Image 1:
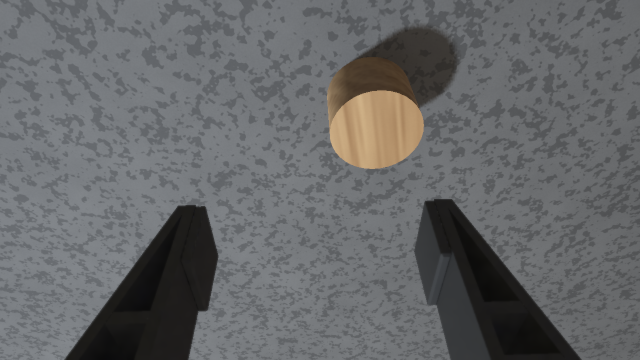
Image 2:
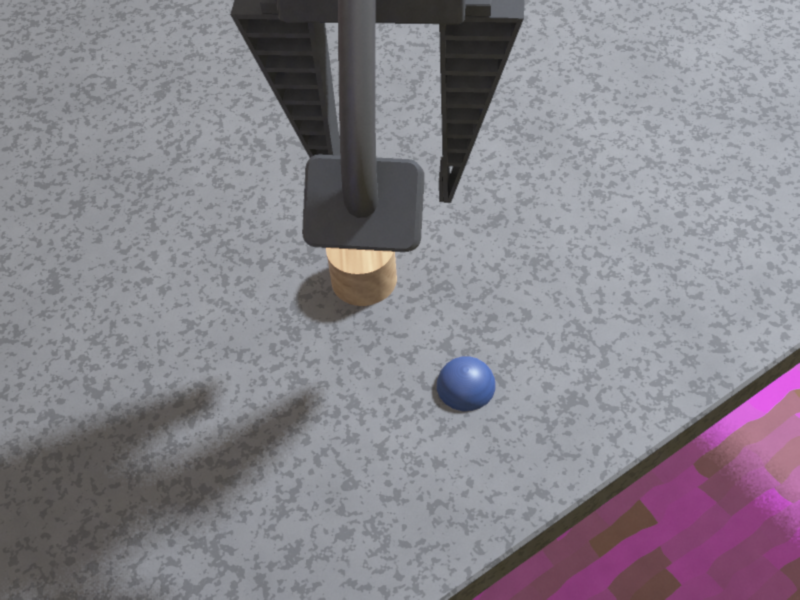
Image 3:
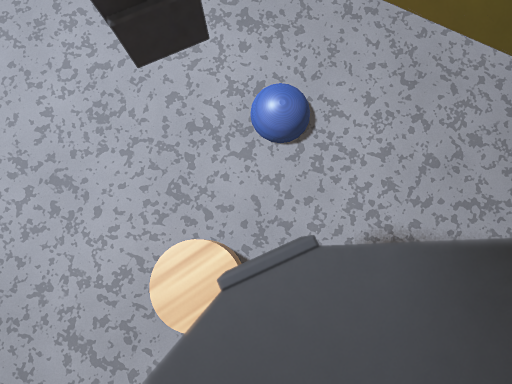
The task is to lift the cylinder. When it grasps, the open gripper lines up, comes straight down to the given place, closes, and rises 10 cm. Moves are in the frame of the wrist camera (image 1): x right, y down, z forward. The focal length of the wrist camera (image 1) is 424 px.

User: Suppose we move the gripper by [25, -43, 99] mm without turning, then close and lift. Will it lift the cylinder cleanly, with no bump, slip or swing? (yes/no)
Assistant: yes

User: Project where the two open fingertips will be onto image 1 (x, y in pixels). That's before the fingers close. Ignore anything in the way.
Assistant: [319, 114] and [422, 112]

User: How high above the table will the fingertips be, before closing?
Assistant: 17 mm
